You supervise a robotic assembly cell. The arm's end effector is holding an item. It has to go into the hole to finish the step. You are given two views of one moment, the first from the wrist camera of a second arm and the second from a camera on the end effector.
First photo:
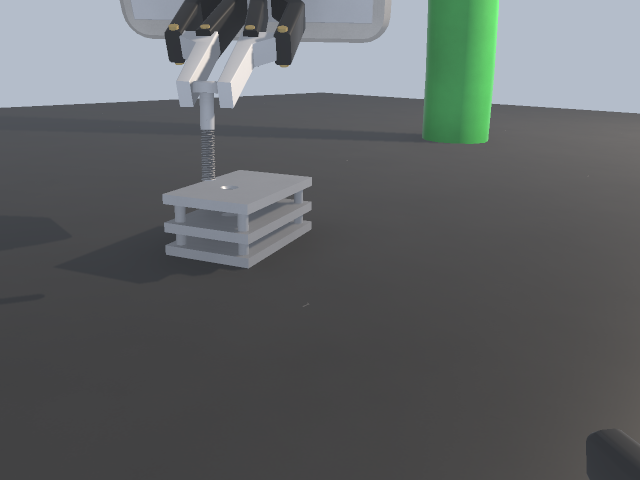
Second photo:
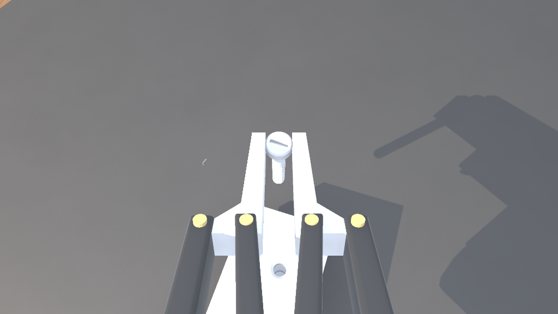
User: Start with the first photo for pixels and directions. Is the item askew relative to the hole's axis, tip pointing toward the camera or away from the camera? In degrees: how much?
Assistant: Toward, 4°

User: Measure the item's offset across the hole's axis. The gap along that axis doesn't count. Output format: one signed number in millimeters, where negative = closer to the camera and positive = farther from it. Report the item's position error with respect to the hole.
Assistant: -40.6

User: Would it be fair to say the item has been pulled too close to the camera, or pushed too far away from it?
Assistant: pulled

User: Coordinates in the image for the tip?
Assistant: (208, 180)

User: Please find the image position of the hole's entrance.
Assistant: (229, 187)

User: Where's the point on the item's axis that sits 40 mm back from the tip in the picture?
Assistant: (206, 82)

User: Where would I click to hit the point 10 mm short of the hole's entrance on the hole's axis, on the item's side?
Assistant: (229, 167)

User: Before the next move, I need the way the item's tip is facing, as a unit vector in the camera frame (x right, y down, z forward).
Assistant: [-0.02, 0.97, 0.22]

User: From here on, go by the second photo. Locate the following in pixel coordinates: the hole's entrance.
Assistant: (279, 269)

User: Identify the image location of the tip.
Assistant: (278, 178)

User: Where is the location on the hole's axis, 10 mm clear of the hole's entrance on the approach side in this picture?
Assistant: (279, 263)

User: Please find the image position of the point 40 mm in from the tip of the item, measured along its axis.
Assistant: (279, 143)

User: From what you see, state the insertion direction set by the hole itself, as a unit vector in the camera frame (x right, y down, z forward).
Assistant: [0.00, 0.46, 0.89]

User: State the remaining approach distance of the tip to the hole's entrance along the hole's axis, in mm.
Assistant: 12.0 mm

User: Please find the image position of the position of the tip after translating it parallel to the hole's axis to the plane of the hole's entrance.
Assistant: (278, 188)

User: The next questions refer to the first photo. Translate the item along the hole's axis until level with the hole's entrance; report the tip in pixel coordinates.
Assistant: (209, 207)

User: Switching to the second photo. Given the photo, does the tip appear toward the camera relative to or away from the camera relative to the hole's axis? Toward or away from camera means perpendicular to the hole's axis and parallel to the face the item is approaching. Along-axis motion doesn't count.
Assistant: Away

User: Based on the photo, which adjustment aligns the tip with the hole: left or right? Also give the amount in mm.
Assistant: Right, 0.6 mm
